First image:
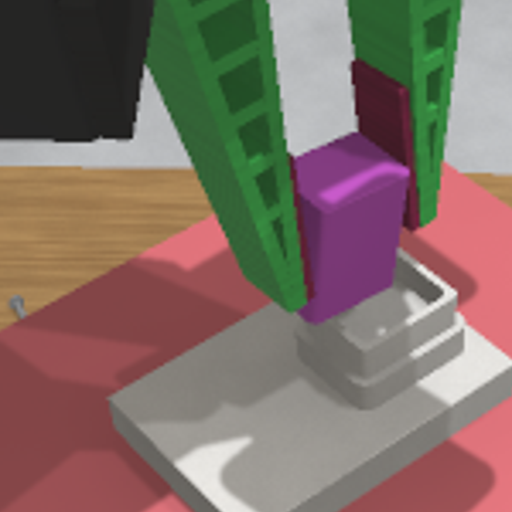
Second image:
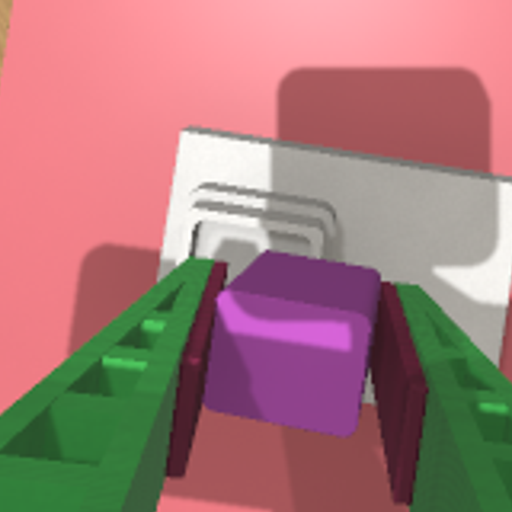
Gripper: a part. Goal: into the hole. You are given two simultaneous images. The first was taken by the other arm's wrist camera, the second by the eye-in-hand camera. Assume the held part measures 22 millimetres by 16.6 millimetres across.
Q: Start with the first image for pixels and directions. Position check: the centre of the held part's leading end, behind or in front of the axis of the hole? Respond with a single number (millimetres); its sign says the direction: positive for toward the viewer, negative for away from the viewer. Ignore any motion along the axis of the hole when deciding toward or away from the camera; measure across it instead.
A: 8.3

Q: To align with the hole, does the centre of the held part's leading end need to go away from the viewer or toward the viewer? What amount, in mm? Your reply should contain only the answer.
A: 8.3 mm away

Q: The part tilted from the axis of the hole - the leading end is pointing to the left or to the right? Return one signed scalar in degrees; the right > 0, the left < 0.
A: -6

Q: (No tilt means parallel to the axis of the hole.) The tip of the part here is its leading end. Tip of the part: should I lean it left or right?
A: Right.
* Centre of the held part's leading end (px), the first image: [328, 283]
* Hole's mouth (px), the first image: [380, 296]
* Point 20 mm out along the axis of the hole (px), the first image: [379, 225]
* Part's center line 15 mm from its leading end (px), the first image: [335, 227]
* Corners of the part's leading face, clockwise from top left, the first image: [260, 281], [343, 241], [396, 285], [313, 328]
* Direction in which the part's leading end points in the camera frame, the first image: [-0.12, 0.70, 0.70]
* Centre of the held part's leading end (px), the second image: [313, 306]
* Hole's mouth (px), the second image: [247, 273]
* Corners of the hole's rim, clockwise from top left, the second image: [194, 217], [314, 237], [299, 329], [180, 309]
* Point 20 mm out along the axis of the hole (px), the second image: [231, 309]
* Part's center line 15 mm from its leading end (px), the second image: [300, 332]
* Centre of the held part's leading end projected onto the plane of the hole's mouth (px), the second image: [316, 285]
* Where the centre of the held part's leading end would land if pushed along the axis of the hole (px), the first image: [330, 325]

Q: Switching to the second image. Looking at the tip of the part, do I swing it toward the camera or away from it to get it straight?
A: Toward

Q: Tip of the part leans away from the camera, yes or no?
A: Yes
